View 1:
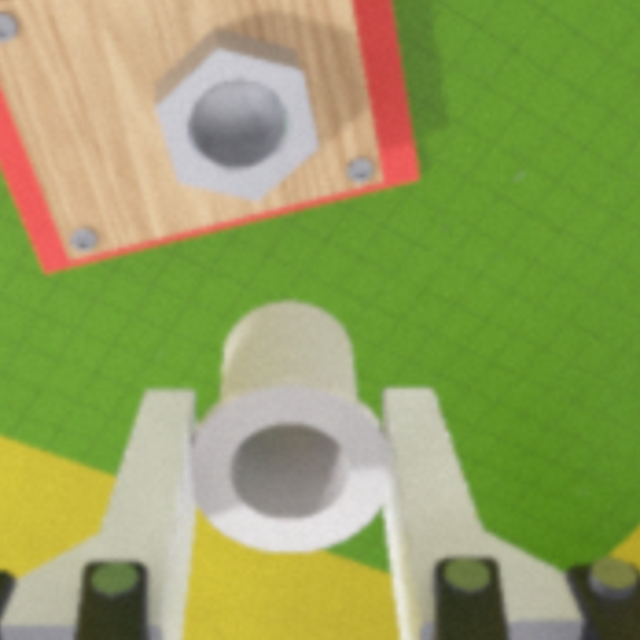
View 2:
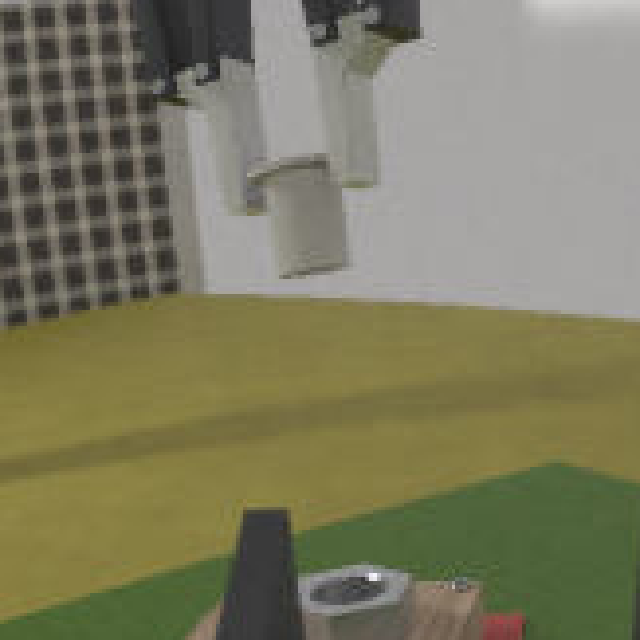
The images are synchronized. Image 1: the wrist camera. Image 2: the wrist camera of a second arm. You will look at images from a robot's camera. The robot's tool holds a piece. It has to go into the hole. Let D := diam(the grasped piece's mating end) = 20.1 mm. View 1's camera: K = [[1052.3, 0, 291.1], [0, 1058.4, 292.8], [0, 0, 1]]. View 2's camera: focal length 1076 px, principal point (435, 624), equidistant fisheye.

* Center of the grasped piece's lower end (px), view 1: (288, 358)
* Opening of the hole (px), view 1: (238, 128)
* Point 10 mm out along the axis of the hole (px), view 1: (242, 147)
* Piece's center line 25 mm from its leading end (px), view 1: (289, 454)
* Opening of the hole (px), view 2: (347, 588)
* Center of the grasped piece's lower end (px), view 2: (315, 271)
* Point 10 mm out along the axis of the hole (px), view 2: (343, 555)
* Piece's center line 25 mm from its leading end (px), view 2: (301, 180)
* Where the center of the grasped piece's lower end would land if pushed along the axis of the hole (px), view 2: (351, 585)
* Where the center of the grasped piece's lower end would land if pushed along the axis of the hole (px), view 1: (238, 117)
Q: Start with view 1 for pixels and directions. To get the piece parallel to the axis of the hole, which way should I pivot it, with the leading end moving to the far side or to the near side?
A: Near side
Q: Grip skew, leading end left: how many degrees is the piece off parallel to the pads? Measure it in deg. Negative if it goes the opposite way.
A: 0
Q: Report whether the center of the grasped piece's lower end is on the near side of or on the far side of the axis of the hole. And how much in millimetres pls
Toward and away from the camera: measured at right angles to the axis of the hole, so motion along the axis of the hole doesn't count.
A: Near side, 2.6 mm
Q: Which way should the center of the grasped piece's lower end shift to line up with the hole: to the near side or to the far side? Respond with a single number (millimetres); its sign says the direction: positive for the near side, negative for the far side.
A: -2.6
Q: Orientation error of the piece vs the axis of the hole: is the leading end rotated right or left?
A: Right
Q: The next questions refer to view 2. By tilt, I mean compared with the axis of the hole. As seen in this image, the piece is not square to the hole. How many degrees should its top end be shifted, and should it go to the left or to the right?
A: 3 degrees, to the right
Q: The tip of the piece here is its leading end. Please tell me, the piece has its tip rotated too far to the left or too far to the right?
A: Too far to the right.
